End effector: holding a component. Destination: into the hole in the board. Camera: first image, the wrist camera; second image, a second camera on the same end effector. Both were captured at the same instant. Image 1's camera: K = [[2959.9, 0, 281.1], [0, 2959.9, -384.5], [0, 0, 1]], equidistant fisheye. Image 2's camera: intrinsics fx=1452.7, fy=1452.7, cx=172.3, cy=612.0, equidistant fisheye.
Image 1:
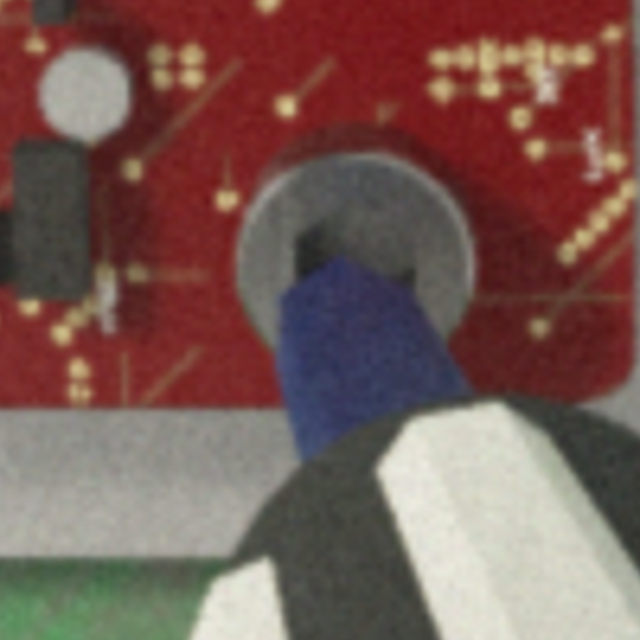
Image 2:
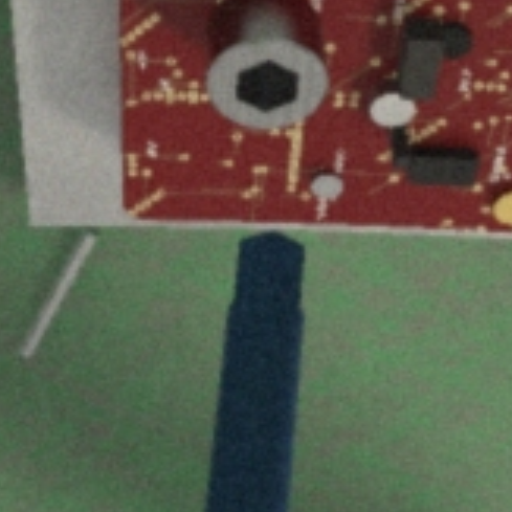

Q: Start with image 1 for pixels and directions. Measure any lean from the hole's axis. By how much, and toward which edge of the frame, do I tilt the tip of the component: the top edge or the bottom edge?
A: 4° toward the top edge
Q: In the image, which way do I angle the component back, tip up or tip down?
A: Tip up
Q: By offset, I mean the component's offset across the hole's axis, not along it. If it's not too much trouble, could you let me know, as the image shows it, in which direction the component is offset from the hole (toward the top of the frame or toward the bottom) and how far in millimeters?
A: Toward the top of the frame, 3.0 mm
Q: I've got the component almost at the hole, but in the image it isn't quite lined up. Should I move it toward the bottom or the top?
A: bottom
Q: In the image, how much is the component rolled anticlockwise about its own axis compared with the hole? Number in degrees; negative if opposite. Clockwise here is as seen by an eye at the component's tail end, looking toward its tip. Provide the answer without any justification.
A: 1
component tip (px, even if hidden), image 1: (345, 329)
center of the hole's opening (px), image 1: (354, 269)
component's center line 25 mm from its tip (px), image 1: (381, 416)
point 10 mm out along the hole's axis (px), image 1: (350, 305)
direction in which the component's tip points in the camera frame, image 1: [-0.05, 0.06, 1.00]
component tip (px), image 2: (272, 250)
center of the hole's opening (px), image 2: (267, 86)
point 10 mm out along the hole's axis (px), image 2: (270, 136)
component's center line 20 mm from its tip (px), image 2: (259, 384)
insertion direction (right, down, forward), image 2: [0.01, -0.88, 0.48]
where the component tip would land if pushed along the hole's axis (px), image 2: (264, 103)
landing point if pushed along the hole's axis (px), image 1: (356, 226)
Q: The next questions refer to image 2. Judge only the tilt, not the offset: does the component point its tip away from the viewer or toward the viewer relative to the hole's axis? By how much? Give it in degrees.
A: toward, 4 degrees
